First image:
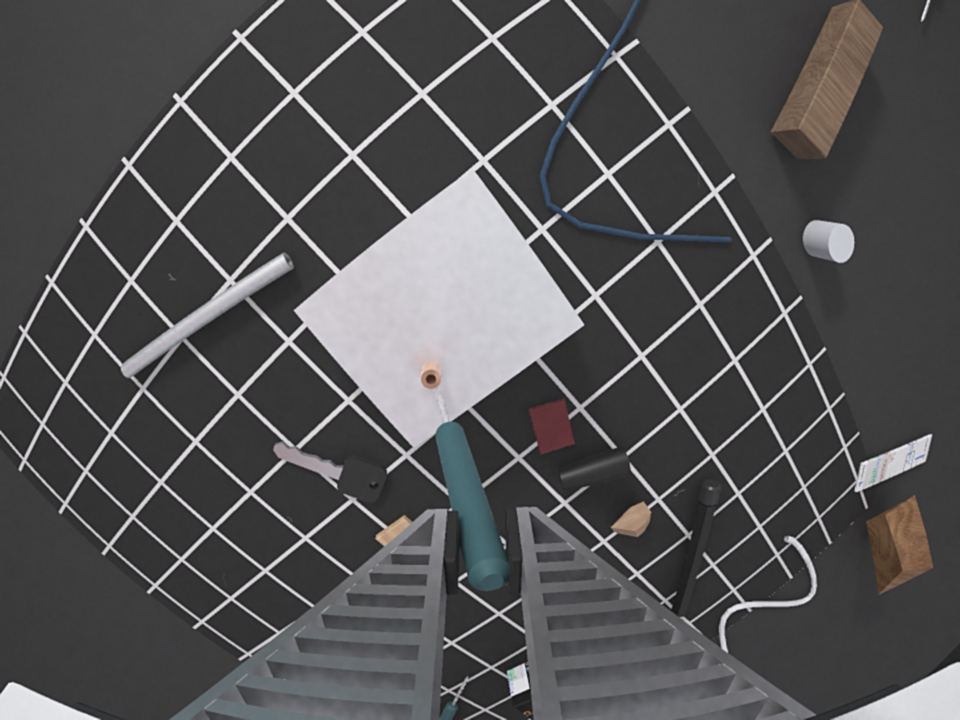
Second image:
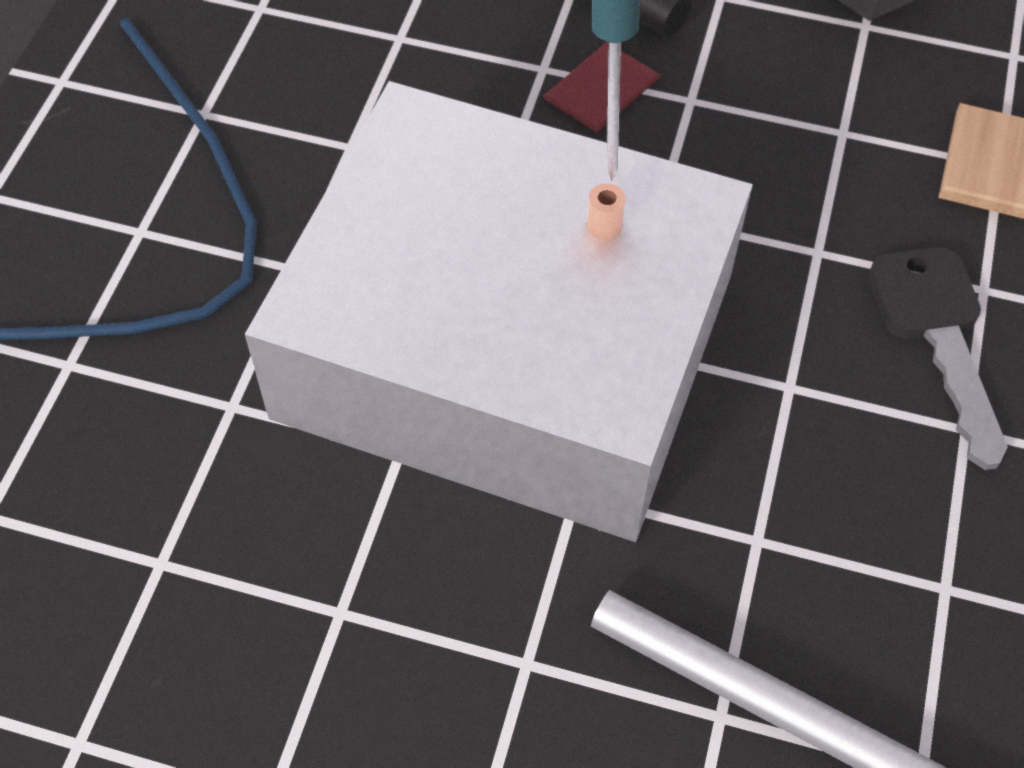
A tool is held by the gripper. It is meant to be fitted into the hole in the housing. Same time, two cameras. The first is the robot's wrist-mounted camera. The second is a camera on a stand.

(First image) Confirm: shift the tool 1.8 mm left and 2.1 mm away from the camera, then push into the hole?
No. That move goes the wrong way. Swing the tool's rear end 5.1° left, pivoting on its tip. Move the tool 1.8 mm left and 2.1 mm towards the camera. Then guide it straight in.

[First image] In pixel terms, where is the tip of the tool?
(436, 387)

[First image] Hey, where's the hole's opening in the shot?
(431, 379)

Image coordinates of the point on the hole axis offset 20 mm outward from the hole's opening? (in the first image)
(430, 403)

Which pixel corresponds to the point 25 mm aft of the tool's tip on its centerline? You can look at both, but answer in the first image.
(445, 419)

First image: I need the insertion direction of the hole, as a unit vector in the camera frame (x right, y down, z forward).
[-0.09, -0.31, 0.95]

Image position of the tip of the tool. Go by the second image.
(611, 180)

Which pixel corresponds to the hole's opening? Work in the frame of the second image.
(607, 197)

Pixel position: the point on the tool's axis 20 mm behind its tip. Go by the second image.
(613, 95)

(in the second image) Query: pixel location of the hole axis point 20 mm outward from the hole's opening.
(615, 119)

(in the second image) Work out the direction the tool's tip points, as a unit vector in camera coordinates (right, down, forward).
[0.04, 0.59, 0.81]

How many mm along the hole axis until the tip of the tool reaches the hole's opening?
1.5 mm

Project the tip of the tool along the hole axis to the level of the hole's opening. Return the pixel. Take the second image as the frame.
(611, 186)

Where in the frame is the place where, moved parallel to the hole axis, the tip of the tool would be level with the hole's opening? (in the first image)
(436, 385)
